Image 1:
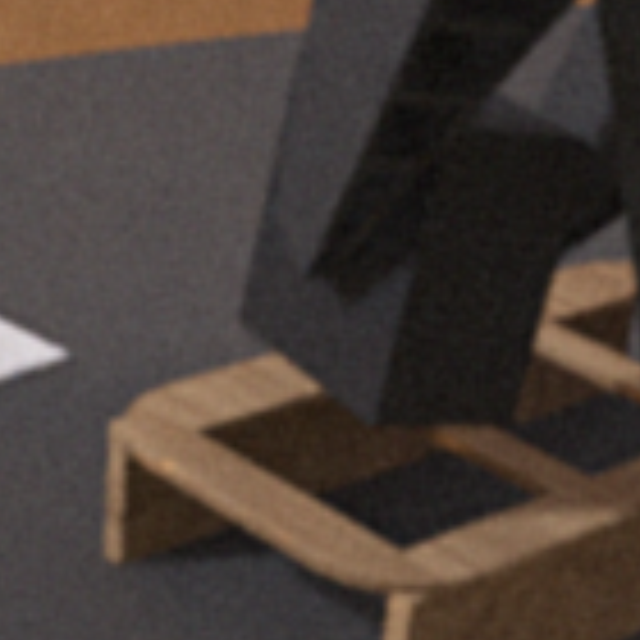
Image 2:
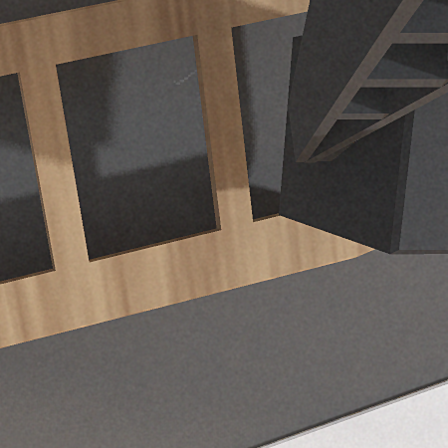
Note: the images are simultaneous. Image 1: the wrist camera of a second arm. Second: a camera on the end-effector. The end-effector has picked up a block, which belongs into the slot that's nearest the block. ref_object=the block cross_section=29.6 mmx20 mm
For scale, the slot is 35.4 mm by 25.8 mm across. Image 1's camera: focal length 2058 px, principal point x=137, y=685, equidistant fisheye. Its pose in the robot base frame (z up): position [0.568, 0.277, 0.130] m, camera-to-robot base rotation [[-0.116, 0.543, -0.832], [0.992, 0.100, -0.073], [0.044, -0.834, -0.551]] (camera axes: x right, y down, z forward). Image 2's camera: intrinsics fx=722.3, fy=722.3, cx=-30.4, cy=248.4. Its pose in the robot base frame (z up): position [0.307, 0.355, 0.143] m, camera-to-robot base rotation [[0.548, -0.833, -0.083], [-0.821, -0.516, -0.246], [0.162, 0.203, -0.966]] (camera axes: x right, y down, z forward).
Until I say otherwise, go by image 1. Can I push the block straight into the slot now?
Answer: Not yet. Tilt the block's back end 8° to the left and 5° toward the viewer, pivoting on its leading end. Turn it 11° anticlockwise, as seen from its back end. Then push it straight in.

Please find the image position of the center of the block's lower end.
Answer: x=371, y=375

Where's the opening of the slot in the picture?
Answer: x=373, y=460

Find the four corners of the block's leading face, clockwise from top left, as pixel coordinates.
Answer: x=243, y=327, x=370, y=329, x=503, y=426, x=371, y=428

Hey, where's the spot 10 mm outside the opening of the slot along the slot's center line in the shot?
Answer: x=381, y=383

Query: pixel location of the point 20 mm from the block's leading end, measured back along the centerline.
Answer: x=412, y=215

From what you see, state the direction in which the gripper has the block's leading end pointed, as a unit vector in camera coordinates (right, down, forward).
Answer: [-0.19, 0.85, 0.49]

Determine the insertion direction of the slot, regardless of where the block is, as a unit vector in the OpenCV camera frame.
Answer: [-0.04, 0.83, 0.55]

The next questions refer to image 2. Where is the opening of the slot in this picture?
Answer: x=307, y=113

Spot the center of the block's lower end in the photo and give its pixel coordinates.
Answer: x=342, y=127

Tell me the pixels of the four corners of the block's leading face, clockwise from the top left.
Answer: x=294, y=41, x=407, y=41, x=388, y=210, x=281, y=210

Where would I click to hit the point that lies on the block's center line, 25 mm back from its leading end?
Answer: x=436, y=133

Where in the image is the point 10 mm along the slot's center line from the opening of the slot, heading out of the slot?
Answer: x=344, y=114

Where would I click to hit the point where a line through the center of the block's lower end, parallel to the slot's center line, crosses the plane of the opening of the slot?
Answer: x=306, y=125

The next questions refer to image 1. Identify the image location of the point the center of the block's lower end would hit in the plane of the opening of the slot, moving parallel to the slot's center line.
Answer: x=362, y=452

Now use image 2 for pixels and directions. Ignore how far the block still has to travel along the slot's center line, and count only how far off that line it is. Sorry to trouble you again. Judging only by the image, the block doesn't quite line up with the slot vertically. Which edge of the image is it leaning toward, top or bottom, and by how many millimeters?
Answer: Bottom, 2.3 mm

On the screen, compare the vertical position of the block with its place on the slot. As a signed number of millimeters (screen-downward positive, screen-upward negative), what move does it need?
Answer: -2.3 mm
